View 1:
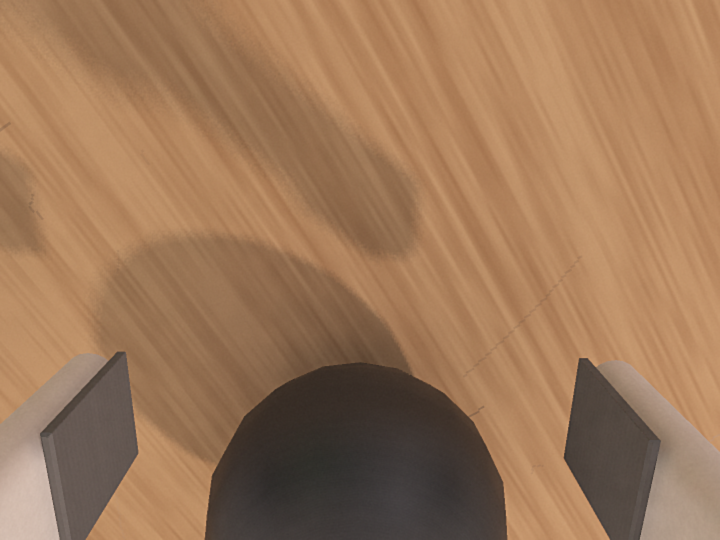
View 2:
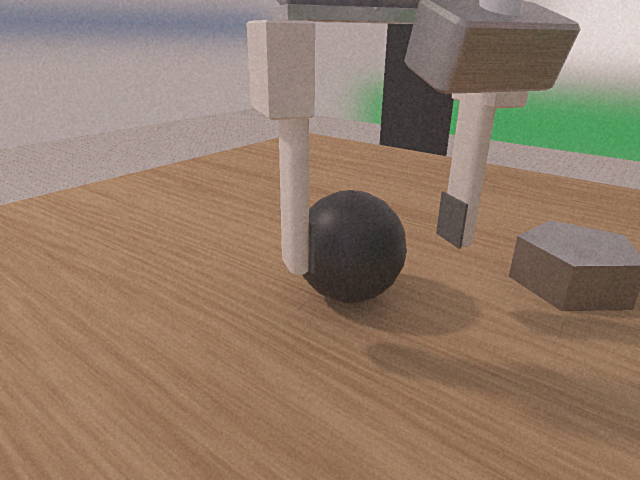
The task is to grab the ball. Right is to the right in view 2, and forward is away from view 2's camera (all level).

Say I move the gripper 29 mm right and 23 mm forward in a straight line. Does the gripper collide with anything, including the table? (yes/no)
yes
